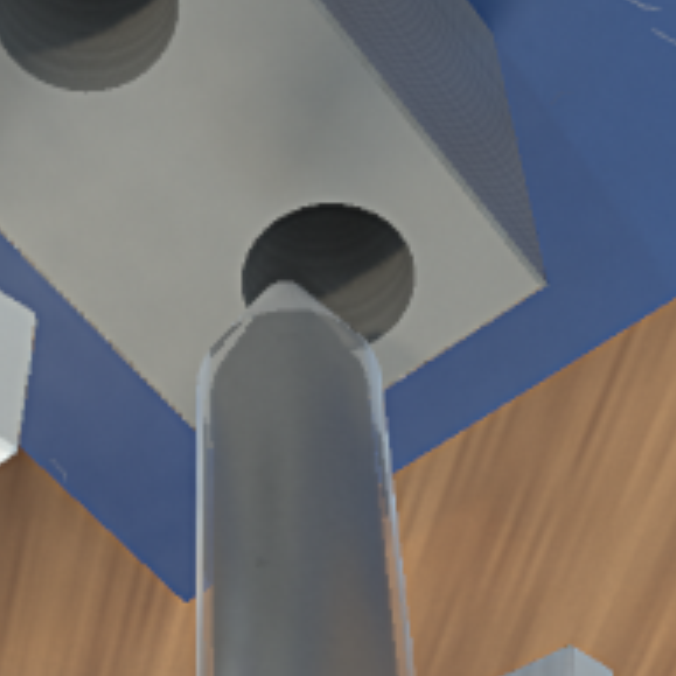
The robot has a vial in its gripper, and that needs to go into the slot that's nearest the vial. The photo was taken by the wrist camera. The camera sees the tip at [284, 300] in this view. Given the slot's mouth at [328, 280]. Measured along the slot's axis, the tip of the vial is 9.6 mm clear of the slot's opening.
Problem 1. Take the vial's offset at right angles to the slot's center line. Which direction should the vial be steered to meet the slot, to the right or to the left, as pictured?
It should be steered to the right.
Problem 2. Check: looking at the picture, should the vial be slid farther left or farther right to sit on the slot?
Farther right
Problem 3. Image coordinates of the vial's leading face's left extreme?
[262, 302]
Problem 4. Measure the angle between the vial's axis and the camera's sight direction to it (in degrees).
32°
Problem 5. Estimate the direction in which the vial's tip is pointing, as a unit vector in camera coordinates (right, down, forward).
[0.00, -0.68, 0.73]
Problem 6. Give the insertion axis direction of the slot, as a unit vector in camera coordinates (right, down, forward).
[0.00, -0.69, 0.73]
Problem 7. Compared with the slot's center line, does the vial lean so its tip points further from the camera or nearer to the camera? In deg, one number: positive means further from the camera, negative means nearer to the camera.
0
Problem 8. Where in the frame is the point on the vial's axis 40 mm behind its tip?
[301, 602]
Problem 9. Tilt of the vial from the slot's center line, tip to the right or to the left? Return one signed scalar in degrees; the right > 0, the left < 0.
0
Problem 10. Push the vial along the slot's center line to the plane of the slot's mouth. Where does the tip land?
[281, 240]
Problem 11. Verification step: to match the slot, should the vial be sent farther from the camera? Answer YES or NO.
YES
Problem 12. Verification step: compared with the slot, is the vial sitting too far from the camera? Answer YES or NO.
NO
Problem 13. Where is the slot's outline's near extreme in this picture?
[323, 203]
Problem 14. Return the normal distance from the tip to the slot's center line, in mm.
6 mm
